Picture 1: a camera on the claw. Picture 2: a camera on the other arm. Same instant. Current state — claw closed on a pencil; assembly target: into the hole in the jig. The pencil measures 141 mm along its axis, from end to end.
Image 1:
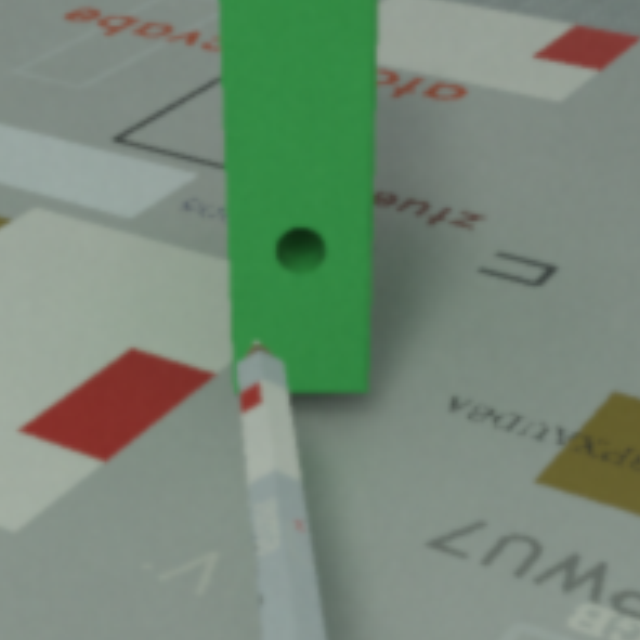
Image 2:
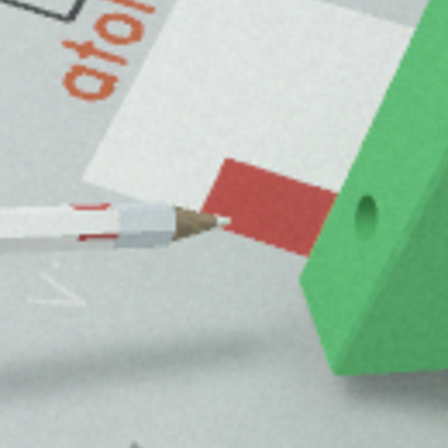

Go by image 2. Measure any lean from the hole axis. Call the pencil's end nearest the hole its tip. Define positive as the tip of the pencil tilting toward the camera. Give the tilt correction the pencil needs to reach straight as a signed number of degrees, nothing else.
7

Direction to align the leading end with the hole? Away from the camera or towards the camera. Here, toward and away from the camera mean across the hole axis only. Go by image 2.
towards

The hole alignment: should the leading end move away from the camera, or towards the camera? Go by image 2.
towards

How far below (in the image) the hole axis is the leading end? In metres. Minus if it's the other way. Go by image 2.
-0.001
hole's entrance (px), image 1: (300, 250)
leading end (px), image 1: (256, 343)
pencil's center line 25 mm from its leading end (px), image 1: (265, 419)
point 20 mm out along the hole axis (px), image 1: (300, 314)
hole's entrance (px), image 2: (366, 219)
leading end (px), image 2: (229, 221)
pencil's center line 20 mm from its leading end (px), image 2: (113, 226)
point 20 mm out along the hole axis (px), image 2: (240, 227)
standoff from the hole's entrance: 0.019 m
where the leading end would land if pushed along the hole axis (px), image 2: (343, 214)
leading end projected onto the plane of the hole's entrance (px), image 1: (259, 282)

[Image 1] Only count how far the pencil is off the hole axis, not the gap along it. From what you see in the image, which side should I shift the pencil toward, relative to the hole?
The right
